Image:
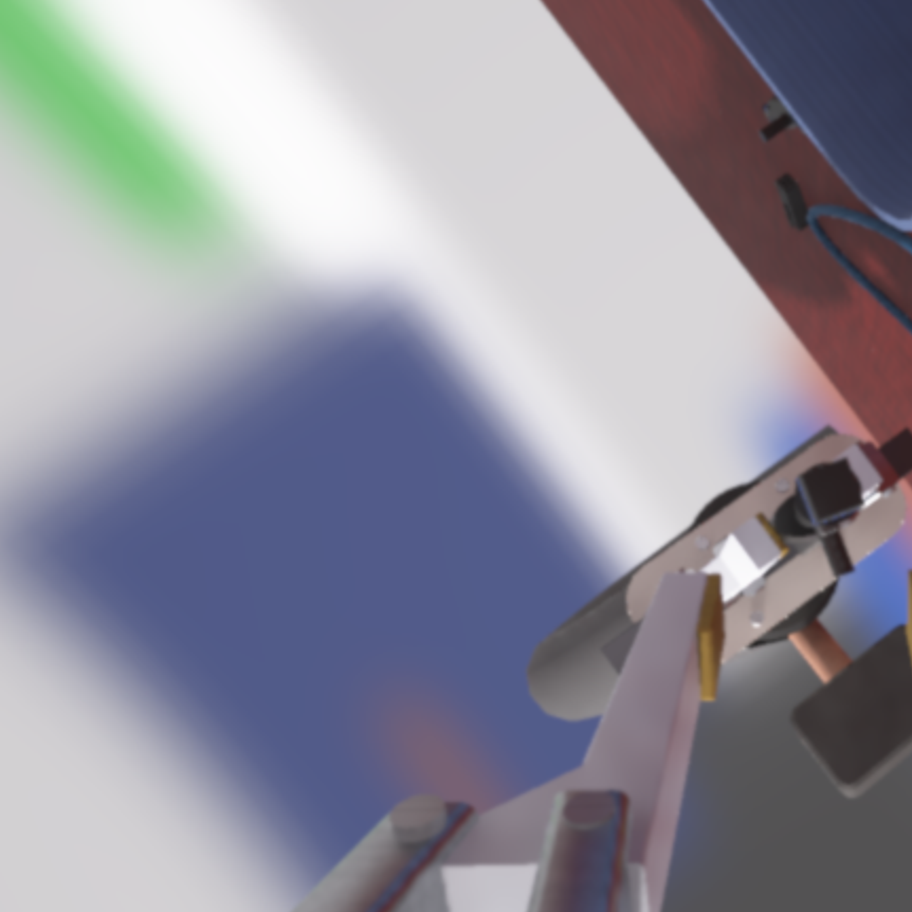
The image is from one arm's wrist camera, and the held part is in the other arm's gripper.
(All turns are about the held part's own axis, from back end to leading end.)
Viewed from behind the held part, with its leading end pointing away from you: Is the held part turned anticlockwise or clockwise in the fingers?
anticlockwise

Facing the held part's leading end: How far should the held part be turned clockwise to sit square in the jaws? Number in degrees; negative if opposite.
-15.2

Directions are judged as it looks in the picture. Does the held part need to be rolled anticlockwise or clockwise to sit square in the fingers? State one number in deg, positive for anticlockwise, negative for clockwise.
+15.2
